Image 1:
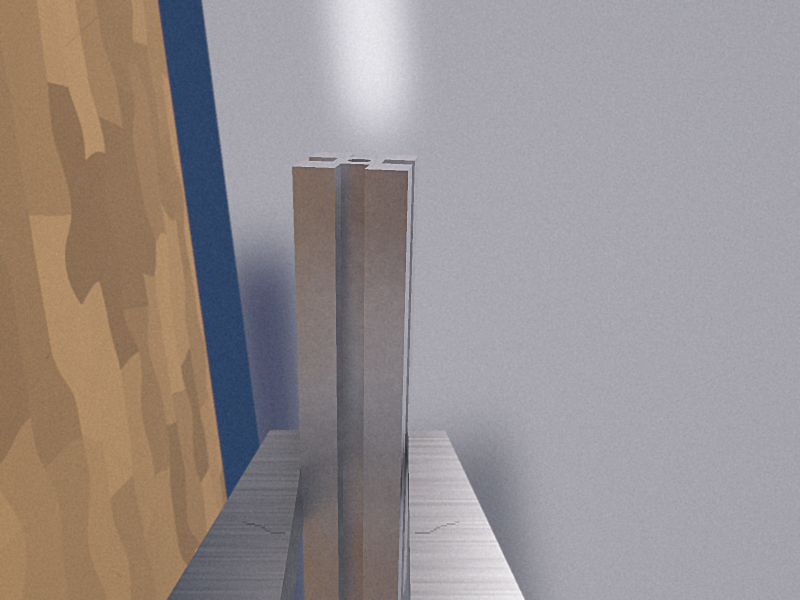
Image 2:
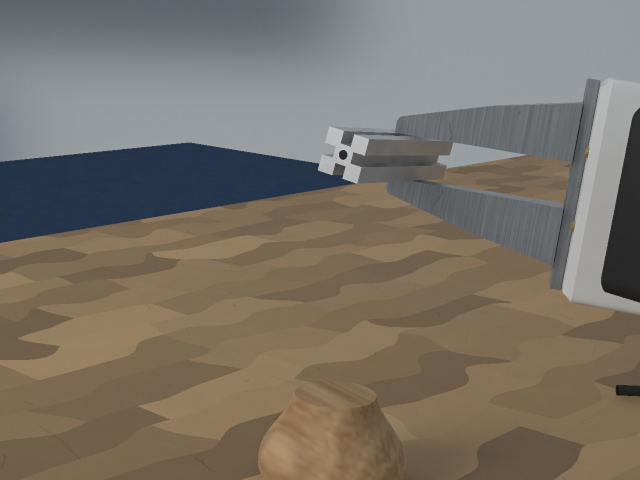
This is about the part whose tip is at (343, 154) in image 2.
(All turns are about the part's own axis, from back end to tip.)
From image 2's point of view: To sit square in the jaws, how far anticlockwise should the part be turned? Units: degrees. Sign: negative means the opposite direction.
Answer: +6.3
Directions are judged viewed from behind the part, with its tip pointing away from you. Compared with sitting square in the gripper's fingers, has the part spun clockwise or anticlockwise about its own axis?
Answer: Anticlockwise
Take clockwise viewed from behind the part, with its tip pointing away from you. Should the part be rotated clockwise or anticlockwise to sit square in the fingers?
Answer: Clockwise
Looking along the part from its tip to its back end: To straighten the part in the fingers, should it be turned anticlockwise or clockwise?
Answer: Anticlockwise
